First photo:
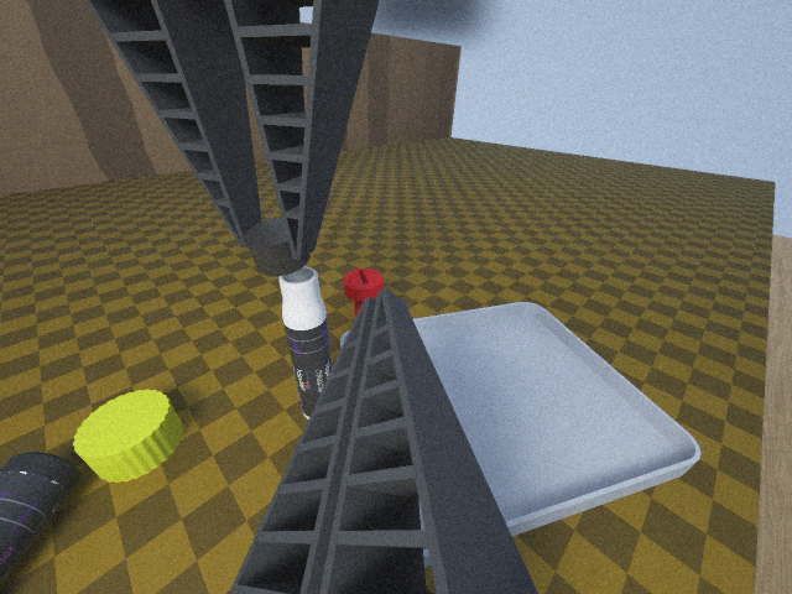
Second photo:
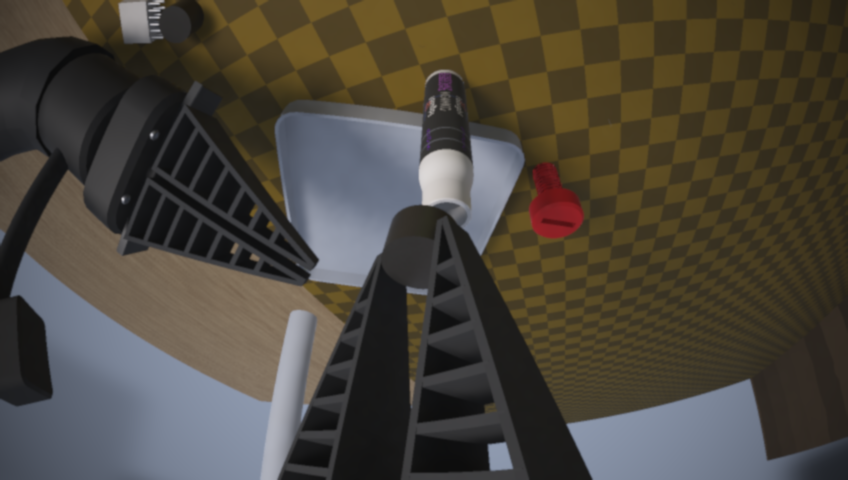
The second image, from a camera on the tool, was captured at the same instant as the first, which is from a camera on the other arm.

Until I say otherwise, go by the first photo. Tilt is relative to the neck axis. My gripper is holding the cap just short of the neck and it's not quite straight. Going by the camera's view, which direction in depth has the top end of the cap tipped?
Toward the camera

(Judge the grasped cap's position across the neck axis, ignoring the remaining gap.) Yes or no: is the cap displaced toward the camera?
Yes

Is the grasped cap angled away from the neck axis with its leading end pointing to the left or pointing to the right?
right
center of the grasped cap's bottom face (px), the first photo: [283, 260]
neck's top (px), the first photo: [298, 275]
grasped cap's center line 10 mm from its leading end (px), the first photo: [277, 243]
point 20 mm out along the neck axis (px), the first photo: [292, 241]
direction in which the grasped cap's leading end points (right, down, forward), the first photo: [0.07, 0.74, 0.67]
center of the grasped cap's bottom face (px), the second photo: [424, 232]
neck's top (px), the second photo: [446, 216]
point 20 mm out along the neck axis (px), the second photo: [446, 255]
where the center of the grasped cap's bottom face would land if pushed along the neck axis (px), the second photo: [426, 204]
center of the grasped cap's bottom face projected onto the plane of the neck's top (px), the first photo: [288, 285]
